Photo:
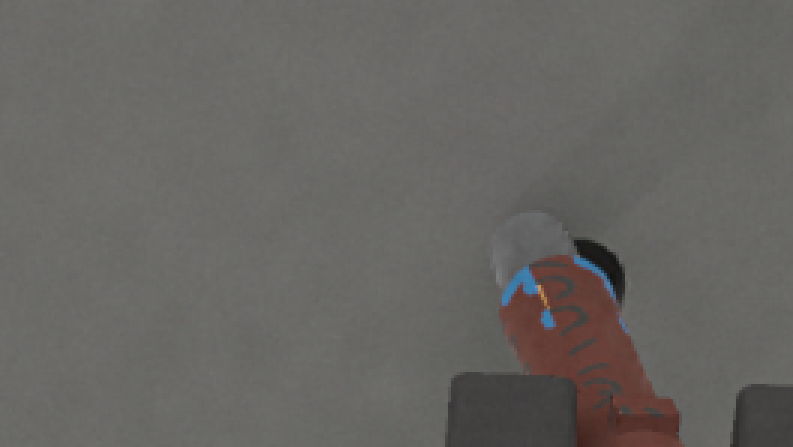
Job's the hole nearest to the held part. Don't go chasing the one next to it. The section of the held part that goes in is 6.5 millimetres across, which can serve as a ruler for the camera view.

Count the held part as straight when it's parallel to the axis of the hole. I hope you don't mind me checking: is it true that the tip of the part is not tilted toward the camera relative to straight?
No
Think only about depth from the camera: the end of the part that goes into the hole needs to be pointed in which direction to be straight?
Away from the camera
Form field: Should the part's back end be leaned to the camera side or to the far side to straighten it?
The back end should be leaned 5° to the camera side.
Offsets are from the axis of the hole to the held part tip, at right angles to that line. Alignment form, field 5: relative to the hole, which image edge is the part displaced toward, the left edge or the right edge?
Left edge
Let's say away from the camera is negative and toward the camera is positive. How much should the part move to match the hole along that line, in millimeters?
-2.8 mm
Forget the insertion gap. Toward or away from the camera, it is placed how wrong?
Too much toward the camera
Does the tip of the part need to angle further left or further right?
Further right
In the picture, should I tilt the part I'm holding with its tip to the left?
No
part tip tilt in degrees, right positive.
-12
